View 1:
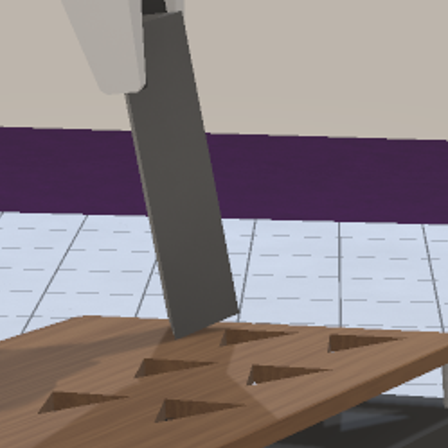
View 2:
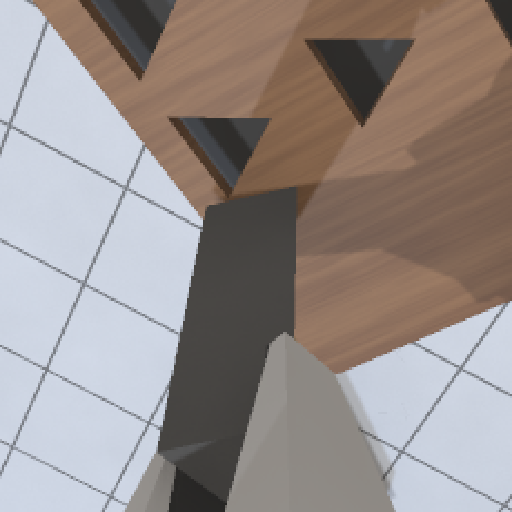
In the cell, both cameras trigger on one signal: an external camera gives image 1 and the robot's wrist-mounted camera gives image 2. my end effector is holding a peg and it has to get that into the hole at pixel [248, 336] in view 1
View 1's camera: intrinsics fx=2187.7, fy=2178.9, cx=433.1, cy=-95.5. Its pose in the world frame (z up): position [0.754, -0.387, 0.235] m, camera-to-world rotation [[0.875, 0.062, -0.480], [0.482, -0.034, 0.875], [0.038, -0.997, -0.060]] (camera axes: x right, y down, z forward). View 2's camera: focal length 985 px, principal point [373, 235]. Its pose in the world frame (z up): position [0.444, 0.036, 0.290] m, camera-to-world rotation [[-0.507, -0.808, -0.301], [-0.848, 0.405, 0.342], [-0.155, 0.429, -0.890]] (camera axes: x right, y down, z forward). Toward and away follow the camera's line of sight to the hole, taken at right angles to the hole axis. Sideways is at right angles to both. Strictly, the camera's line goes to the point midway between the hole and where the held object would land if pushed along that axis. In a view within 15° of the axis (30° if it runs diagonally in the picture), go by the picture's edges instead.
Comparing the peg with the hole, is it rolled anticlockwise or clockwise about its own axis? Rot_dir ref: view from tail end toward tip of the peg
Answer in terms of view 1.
anticlockwise
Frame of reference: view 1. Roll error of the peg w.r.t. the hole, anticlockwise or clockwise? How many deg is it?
10.7 deg anticlockwise
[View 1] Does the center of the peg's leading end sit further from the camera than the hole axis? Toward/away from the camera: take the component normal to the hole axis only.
yes
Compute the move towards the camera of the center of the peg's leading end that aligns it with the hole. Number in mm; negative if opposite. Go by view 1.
+14.5
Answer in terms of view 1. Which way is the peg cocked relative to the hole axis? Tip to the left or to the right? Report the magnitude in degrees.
6.9 deg right
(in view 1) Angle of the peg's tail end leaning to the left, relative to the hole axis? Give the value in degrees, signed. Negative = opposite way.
+6.9
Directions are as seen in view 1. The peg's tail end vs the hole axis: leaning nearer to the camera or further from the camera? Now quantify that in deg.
6.5 deg nearer
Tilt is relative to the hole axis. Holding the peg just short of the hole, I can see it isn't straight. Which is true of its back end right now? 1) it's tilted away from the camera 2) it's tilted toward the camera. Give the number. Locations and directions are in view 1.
2
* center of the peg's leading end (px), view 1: [194, 323]
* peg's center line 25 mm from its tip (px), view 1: [179, 243]
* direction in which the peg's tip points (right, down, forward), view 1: [0.17, 0.98, 0.13]
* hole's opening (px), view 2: [222, 145]
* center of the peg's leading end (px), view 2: [258, 219]
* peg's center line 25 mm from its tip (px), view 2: [254, 268]
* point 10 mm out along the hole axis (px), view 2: [212, 163]
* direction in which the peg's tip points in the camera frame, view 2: [-0.06, -0.47, 0.88]
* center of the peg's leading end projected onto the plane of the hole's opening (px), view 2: [260, 214]
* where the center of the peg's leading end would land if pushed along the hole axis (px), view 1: [194, 331]
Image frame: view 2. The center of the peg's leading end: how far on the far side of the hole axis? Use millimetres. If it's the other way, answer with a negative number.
+14.2
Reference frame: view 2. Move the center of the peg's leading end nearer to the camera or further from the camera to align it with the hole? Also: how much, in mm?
14.2 mm nearer
